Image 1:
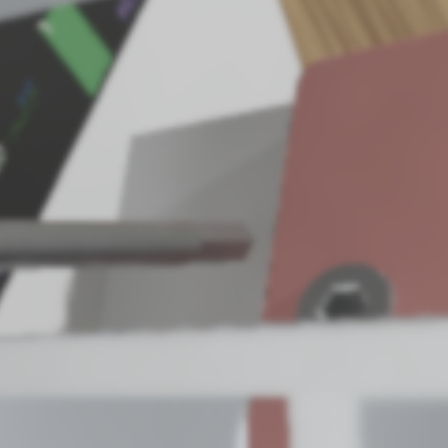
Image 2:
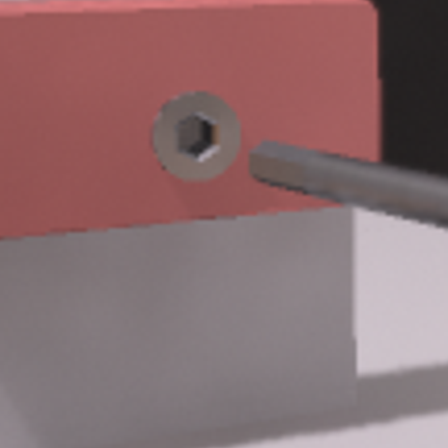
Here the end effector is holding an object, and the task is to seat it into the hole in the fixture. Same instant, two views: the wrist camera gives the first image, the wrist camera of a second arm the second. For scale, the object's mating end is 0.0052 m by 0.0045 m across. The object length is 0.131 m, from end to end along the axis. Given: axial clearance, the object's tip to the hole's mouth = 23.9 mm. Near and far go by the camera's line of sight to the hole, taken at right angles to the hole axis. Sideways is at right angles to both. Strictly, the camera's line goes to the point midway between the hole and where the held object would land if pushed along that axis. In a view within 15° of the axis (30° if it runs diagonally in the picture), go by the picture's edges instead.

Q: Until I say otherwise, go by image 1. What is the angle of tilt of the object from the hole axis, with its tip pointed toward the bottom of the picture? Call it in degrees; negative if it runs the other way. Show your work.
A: Tip at (235, 241)
30 mm back along its center line: (60, 244)
If it were straight, that would be at (71, 143)
The difference has a component of 91.9 px toward the bottom of the picture
At about 10.07 px/mm, that's 91.9 / 10.07 = 9.1 mm
Its back end leans asin(9.1 / 30) = 18° that way, so its tip points toward the top of the picture
Final answer: -18
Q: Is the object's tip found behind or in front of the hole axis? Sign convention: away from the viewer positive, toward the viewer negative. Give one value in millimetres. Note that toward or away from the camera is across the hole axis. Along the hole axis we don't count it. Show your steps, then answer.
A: Image 1: tip at (235, 241), hole at (342, 307)
Image 2: tip at (262, 161), hole at (198, 136)
Let g be the gap along the axis, d the offset away from image 1's camera, and s the offset downward in image 1
s ≈ 0.0 mm
In image 1 it looks 13.2 mm out along the axis: 0.58 g + 0.82 d = 13.2
In image 2 it looks -0.7 mm across the axis (down is positive): 1.0 d + 0.09 s = -0.7
Solving: g = 23.7 mm, d = -0.7 mm
Final answer: -0.7
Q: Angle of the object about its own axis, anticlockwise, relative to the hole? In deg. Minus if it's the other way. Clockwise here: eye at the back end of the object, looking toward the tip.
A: -2
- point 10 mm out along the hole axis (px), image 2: (221, 148)
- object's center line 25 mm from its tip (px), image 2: (418, 197)
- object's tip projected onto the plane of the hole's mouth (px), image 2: (200, 132)
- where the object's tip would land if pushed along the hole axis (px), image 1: (346, 309)
